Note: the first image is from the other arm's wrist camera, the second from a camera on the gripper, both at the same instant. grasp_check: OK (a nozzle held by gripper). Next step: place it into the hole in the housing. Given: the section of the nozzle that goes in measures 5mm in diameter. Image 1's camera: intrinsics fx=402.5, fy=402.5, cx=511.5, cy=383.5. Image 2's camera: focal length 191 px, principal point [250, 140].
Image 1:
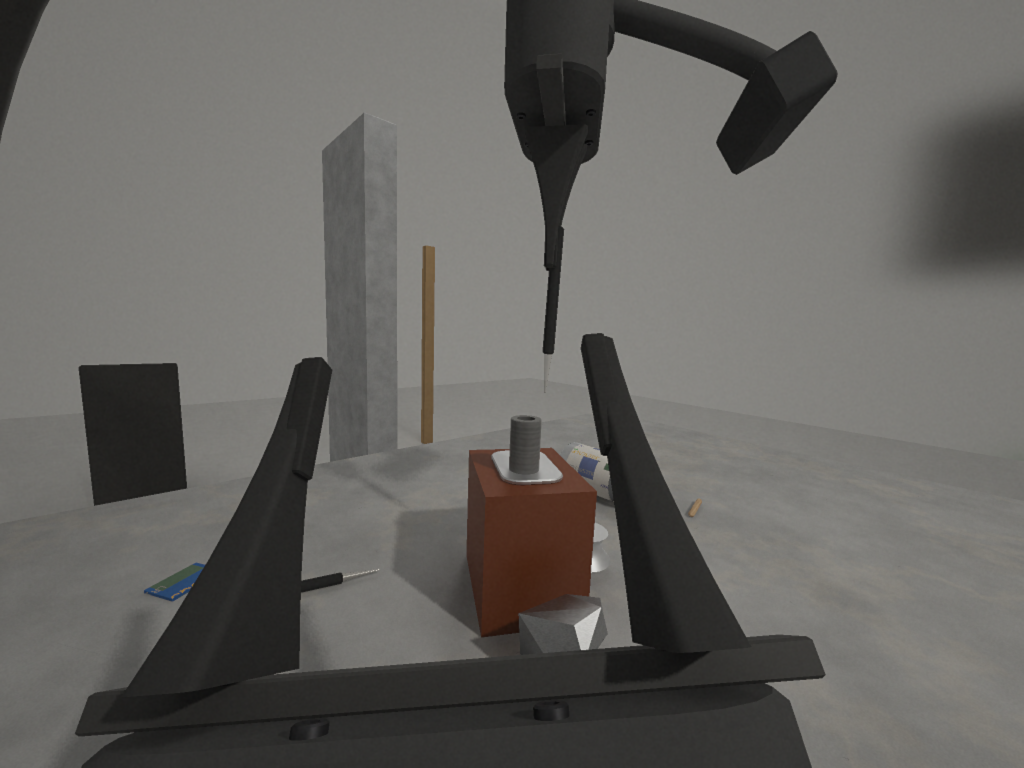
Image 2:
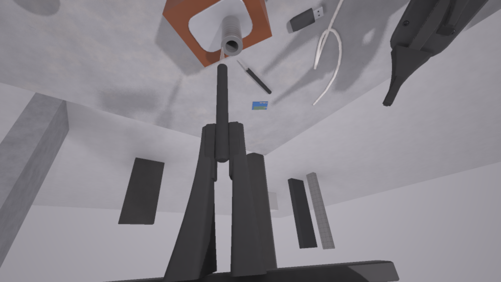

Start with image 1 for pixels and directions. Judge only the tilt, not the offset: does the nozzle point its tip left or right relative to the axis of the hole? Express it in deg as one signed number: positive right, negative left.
-2

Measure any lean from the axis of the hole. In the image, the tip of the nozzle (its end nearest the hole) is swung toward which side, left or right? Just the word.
left

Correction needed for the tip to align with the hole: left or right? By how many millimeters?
11 mm left

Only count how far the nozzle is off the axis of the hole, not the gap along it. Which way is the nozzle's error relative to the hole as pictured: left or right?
Right

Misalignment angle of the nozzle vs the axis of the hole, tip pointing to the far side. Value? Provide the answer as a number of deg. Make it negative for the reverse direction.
1

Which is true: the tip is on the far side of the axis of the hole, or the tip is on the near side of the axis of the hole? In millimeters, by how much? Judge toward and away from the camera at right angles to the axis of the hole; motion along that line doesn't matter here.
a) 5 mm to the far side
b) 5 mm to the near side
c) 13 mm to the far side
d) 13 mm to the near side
a

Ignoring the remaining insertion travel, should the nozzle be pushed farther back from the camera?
No.
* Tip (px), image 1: [544, 392]
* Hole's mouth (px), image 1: [526, 418]
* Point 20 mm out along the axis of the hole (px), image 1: [527, 385]
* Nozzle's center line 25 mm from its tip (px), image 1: [548, 351]
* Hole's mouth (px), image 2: [231, 46]
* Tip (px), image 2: [222, 47]
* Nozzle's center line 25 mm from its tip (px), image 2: [222, 68]
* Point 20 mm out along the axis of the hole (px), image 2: [232, 61]
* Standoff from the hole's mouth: 16 mm
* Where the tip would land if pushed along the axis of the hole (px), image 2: [222, 35]
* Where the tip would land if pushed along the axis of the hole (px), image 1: [543, 417]
